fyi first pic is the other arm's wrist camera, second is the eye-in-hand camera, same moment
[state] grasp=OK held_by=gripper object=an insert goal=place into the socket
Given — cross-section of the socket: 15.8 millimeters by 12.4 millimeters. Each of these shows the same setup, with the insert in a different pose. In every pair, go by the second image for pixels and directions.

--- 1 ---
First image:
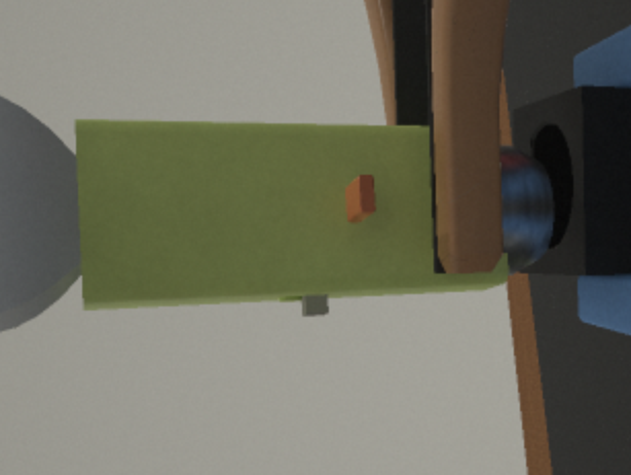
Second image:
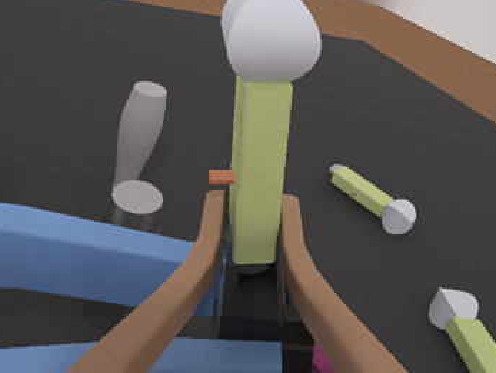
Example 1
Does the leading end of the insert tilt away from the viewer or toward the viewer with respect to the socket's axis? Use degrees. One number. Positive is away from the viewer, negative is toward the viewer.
-0.6

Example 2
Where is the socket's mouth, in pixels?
[268, 280]

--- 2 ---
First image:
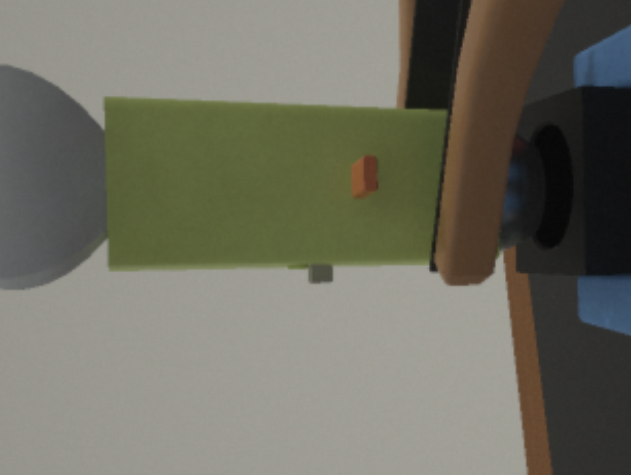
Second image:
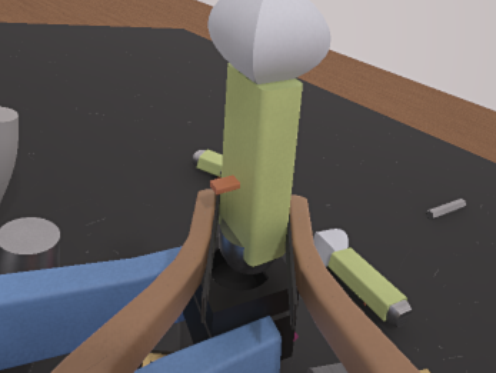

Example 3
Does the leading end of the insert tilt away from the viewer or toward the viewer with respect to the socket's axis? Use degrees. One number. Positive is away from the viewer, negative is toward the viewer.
0.2

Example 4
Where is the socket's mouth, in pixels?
[239, 264]

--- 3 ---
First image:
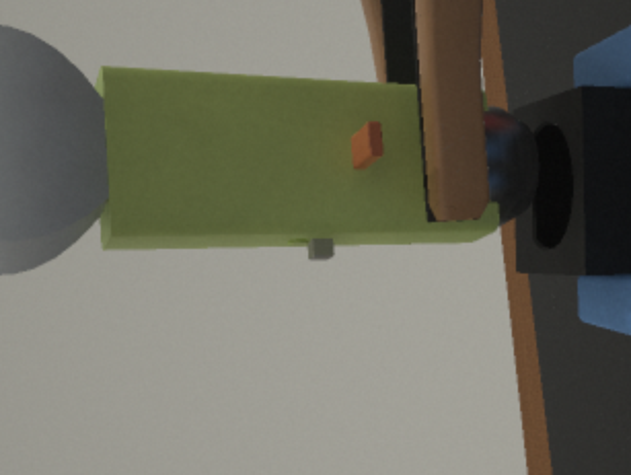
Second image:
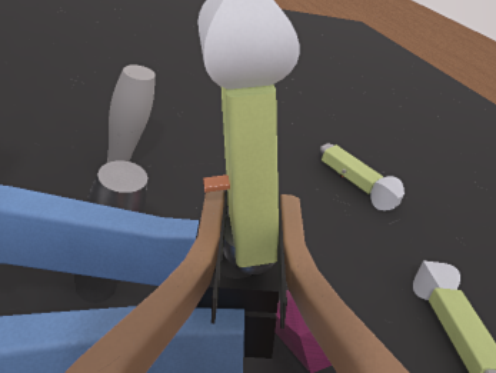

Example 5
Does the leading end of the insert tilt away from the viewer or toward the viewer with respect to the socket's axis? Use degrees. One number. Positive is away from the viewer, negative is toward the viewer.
0.0

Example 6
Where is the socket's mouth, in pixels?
[235, 252]

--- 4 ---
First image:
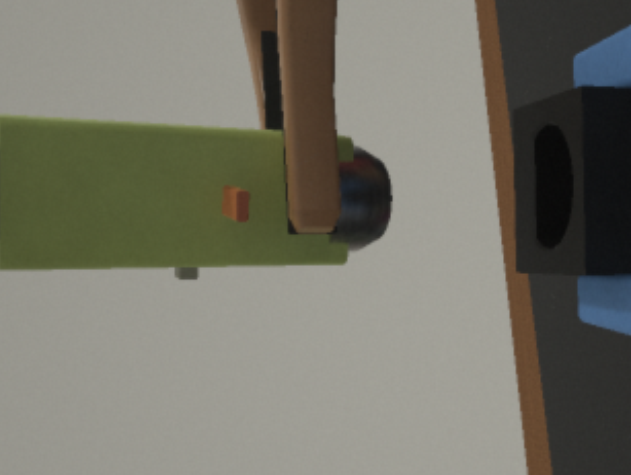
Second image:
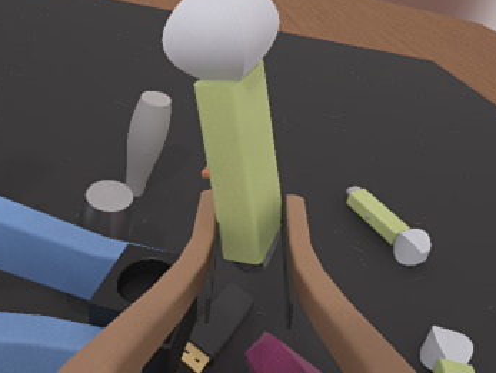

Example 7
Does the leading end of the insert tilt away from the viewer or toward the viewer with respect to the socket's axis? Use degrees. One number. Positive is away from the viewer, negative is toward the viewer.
-2.6

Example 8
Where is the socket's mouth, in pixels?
[146, 279]

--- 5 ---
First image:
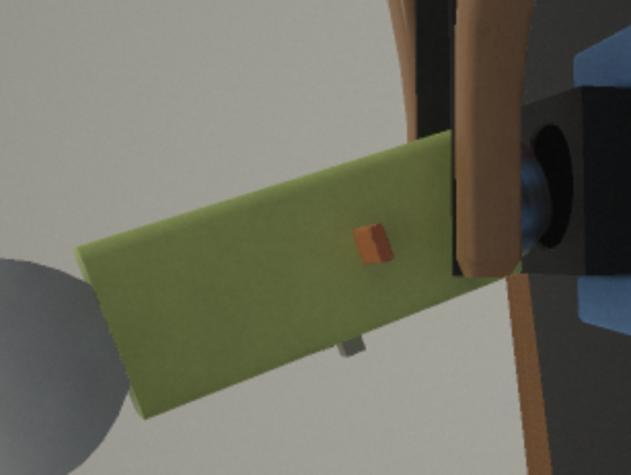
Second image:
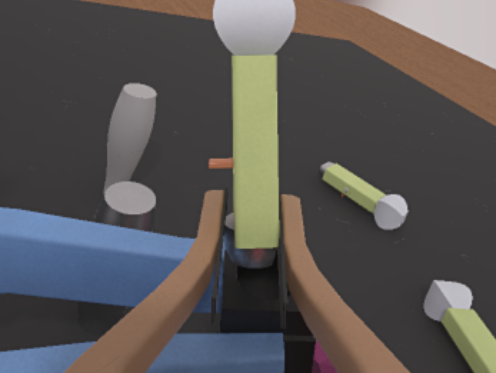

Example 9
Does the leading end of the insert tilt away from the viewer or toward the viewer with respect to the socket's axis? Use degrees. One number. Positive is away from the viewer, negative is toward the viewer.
-17.4

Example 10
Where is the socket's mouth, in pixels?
[268, 272]
